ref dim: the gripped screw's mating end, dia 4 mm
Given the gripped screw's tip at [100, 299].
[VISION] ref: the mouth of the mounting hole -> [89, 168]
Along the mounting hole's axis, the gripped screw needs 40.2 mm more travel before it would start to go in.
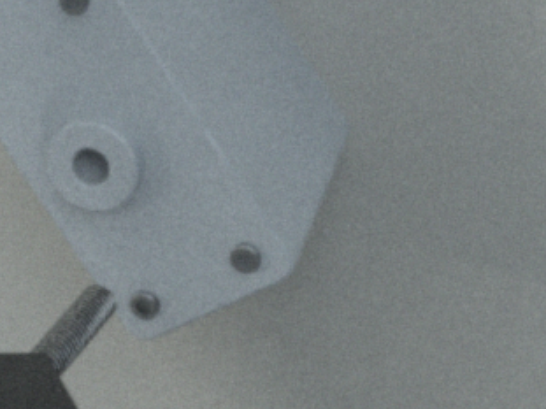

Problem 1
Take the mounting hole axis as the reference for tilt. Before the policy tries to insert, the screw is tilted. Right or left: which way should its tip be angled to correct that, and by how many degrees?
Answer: Left, 7 degrees

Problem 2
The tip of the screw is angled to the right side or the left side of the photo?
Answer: It is angled to the right side.

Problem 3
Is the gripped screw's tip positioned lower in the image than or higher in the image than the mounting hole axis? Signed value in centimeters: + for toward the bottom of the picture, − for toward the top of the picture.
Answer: -0.4

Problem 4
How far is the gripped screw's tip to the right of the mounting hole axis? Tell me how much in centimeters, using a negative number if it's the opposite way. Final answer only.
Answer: 1.5

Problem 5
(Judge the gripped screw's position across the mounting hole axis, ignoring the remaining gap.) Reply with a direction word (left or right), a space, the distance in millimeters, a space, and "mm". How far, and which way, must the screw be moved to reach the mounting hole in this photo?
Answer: left 15 mm

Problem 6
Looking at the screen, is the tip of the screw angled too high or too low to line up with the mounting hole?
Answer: Too high

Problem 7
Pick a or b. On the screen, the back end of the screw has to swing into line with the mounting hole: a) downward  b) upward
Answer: b

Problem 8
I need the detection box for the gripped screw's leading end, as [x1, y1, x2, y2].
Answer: [84, 283, 117, 315]

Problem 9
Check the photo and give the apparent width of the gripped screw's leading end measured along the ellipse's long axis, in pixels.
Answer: 38 px

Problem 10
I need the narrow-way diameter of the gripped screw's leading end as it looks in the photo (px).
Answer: 28 px

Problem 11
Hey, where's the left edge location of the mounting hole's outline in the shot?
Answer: [71, 165]

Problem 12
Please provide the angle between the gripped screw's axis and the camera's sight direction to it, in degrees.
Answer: 41°

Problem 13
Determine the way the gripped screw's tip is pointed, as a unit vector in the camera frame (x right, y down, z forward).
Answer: [0.49, -0.35, 0.80]

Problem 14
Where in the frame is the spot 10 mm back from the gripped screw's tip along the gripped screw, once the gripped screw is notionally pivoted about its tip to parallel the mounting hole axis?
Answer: [70, 346]

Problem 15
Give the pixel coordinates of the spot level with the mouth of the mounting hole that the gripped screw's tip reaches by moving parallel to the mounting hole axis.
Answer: [194, 156]
